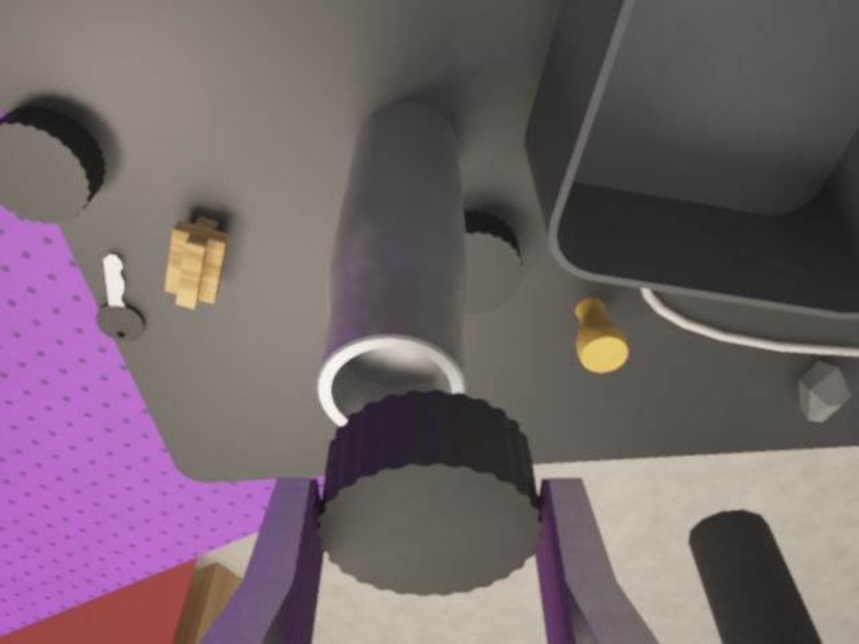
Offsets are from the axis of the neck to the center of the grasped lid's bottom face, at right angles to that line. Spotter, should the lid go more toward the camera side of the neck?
No
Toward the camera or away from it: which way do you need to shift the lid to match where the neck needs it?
Away
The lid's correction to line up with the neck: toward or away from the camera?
Away
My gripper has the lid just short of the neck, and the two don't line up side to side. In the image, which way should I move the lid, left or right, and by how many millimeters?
Left, 9 mm
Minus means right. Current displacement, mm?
-9 mm
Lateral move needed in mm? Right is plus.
-9 mm
